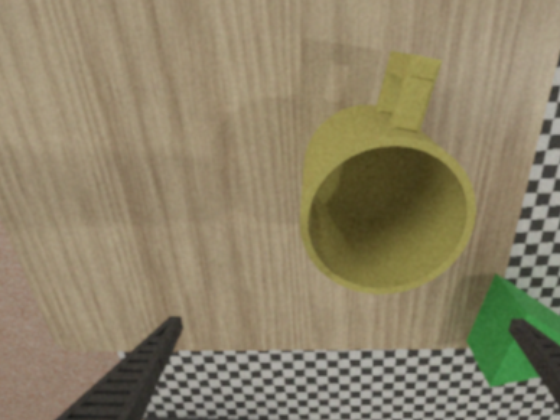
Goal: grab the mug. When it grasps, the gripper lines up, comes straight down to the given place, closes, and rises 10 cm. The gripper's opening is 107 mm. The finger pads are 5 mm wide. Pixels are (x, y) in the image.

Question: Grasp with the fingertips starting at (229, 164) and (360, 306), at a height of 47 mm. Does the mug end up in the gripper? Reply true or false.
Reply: false
